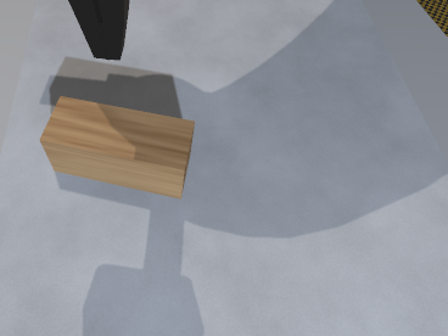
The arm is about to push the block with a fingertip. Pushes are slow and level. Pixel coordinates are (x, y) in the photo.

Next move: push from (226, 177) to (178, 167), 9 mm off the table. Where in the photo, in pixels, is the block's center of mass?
(120, 147)

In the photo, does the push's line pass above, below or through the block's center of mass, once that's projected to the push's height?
Through it

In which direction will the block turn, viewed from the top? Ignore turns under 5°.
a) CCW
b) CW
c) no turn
c
